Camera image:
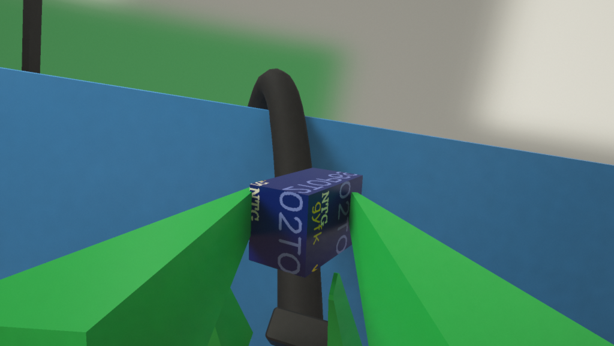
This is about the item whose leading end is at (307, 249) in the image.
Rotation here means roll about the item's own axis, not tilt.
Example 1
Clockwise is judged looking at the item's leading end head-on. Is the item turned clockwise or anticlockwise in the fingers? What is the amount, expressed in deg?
Anticlockwise, 30 degrees
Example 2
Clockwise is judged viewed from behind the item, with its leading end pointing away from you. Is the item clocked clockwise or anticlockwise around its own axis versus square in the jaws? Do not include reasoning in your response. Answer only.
Clockwise
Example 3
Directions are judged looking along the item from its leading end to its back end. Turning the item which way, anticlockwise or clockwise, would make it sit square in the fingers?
Clockwise
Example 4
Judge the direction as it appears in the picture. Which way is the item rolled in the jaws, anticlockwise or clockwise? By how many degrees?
Clockwise, 30 degrees
